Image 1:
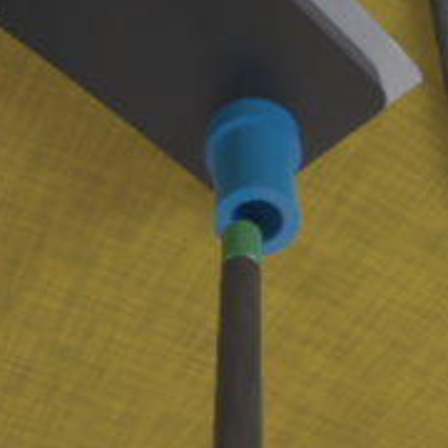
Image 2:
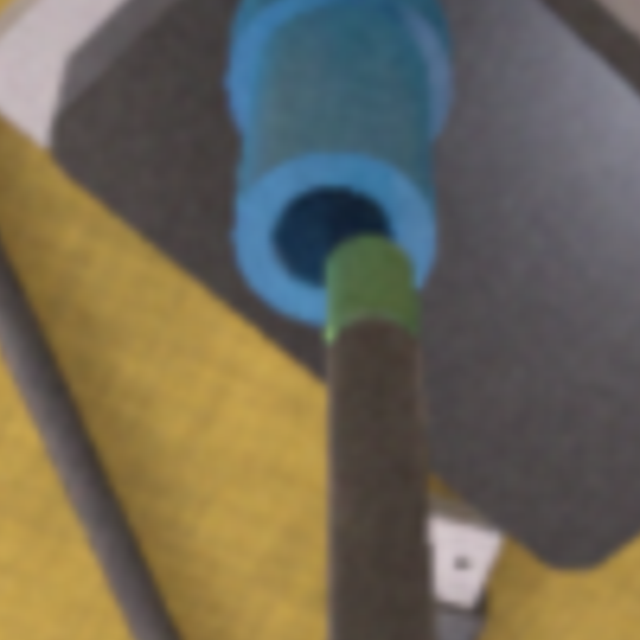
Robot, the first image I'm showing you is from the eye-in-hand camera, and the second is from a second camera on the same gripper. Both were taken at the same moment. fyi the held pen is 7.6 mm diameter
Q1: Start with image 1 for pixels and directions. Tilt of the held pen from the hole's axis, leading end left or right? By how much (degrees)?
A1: right, 1°
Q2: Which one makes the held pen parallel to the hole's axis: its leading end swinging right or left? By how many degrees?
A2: left, 1°
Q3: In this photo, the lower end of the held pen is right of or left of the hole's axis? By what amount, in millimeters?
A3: left, 3.0 mm
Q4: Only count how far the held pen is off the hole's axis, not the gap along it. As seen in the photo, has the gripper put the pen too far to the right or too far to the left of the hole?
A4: It has put it too far to the left.
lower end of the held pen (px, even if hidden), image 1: (241, 233)
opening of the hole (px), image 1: (256, 222)
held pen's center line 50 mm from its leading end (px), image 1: (238, 406)
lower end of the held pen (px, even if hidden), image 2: (370, 269)
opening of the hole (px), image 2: (335, 240)
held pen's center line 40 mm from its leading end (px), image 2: (381, 571)
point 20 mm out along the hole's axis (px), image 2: (330, 372)
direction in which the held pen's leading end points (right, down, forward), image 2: [-0.02, -0.60, 0.80]
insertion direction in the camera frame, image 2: [0.00, -0.59, 0.80]
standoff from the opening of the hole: 4.5 mm
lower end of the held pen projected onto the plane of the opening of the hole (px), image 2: (370, 241)
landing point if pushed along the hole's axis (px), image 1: (241, 221)
